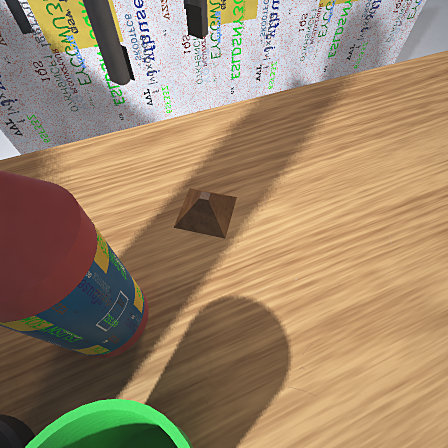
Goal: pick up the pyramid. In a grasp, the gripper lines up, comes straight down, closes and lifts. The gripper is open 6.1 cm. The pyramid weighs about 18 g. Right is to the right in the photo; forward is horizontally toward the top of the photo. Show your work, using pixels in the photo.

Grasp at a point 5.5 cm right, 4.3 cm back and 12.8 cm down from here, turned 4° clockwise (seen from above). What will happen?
Open fingertips: (222, 249) and (262, 206)
Their height above the table: 1.6 cm
Way in: clear.
Between the pads: nothing. They close 2.3 cm to the side of it.
Answer: The fingers miss it, and close on air.
